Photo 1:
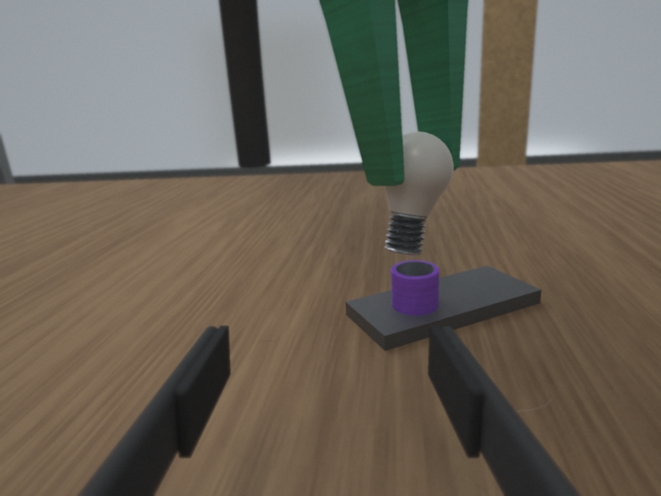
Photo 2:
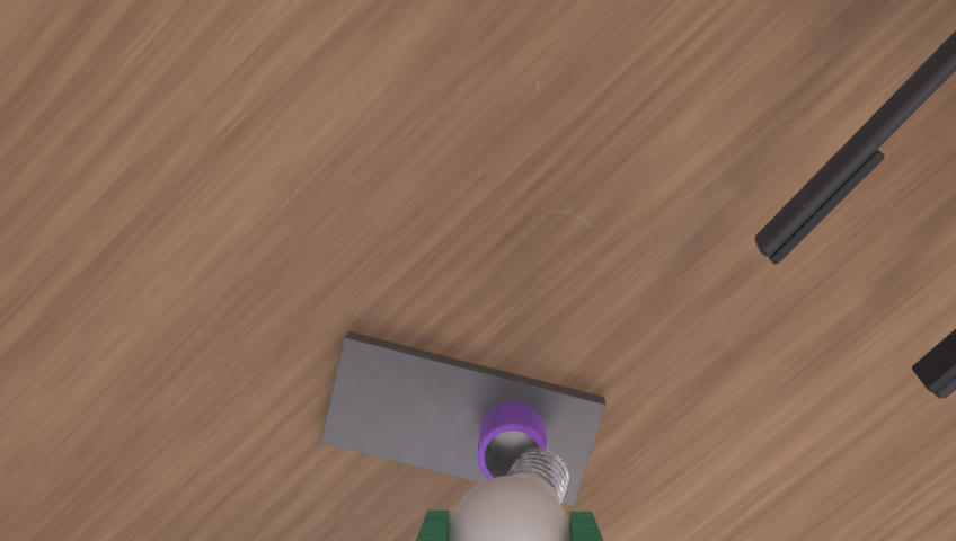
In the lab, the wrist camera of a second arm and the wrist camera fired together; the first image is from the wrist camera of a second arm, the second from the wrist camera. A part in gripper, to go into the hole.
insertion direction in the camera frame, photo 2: [0.03, -0.22, 0.98]
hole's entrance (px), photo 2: [512, 457]
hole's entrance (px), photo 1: [415, 268]
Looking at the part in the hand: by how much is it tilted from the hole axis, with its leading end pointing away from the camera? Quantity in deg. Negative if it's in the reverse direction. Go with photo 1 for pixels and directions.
-12
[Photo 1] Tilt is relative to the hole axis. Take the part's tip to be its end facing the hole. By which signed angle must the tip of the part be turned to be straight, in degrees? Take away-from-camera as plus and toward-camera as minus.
+12°
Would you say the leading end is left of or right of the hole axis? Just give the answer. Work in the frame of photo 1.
left
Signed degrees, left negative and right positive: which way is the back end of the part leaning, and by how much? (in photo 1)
+9°
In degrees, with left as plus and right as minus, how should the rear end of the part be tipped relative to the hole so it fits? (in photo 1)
+9°
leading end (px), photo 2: [541, 473]
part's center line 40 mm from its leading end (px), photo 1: [420, 139]
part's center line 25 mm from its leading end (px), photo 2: [515, 527]
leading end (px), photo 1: [402, 251]
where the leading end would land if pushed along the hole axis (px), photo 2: [540, 456]
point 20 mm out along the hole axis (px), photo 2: [513, 496]
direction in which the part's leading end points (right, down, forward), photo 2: [0.29, -0.22, 0.93]
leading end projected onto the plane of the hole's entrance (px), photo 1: [403, 274]
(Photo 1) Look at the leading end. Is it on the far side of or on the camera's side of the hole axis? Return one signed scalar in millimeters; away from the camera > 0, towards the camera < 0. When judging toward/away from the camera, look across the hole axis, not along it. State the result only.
-5
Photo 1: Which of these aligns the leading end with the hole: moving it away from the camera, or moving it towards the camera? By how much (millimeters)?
away, 5 mm
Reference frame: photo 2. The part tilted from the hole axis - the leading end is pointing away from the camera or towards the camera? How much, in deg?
0°
